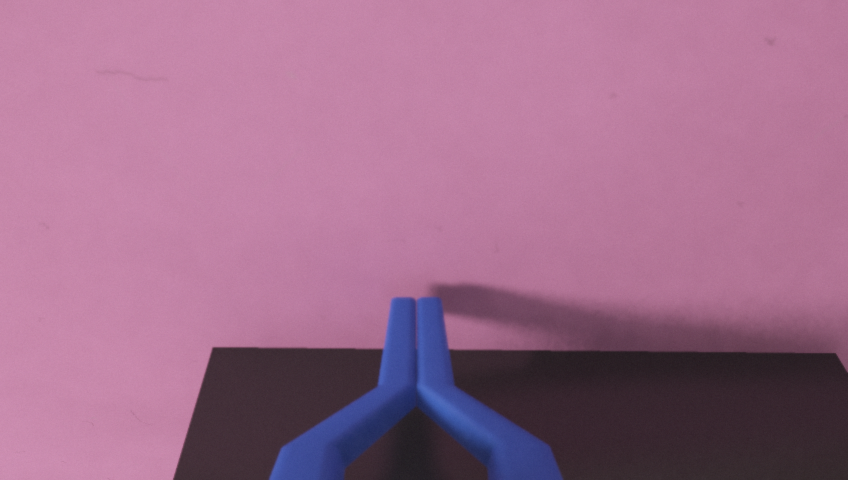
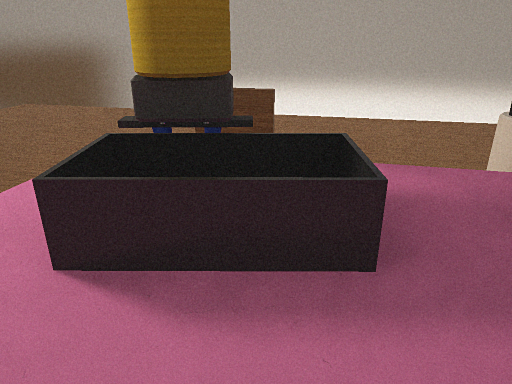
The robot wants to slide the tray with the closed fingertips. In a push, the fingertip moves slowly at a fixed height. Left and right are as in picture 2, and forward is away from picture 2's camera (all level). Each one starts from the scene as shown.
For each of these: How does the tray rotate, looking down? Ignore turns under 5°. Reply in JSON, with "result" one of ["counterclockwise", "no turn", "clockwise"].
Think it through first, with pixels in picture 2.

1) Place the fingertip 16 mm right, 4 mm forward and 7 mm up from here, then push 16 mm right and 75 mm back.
Center of mass: (221, 202)
Path: (209, 172) to (220, 207)
The line of the push goes through the center of mass.
That leaves almost no lever to turn it.
Answer: {"result": "no turn"}

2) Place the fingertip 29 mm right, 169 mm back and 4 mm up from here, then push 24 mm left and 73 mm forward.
Center of mass: (221, 202)
Path: (195, 298) to (175, 227)
Looking along the push, its line passes 32 mm left of the center of mass.
Pushing on the left turns it clockwise.
Answer: {"result": "clockwise"}

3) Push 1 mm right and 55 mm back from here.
Center of mass: (221, 202)
Path: (191, 180) to (181, 206)
Looking along the push, its line passes 32 mm right of the center of mass.
Pushing on the right turns it counterclockwise.
Answer: {"result": "counterclockwise"}

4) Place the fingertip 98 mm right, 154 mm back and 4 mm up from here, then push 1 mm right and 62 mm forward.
Center of mass: (221, 202)
Path: (338, 280) to (320, 224)
Looking along the push, its line passes 66 mm right of the center of mass.
Pushing on the right turns it counterclockwise.
Answer: {"result": "counterclockwise"}

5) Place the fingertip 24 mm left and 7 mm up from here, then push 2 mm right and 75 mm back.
Center of mass: (221, 202)
Path: (162, 173) to (141, 209)
Looking along the push, its line passes 55 mm right of the center of mass.
Pushing on the right turns it counterclockwise.
Answer: {"result": "counterclockwise"}

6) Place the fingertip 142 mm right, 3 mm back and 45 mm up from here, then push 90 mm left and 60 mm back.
Center of mass: (221, 202)
Path: (359, 130) to (249, 150)
Looking along the push, its line passes 4 mm right of the center of mass.
The fingertip meets that side 56° from head-on, so it slides along it, and the force ends up left of the center of mass.
That turns it clockwise.
Answer: {"result": "clockwise"}

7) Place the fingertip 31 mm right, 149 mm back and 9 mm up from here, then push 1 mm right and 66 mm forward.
Center of mass: (221, 202)
Path: (206, 264) to (218, 210)
Looking along the push, its line passes 1 mm left of the center of mass.
That leaves almost no lever to turn it.
Answer: {"result": "no turn"}

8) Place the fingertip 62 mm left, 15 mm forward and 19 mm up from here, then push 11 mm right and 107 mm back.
Center of mass: (221, 202)
Path: (124, 155) to (87, 203)
Looking along the push, its line passes 85 mm right of the center of mass.
Pushing on the right turns it counterclockwise.
Answer: {"result": "counterclockwise"}
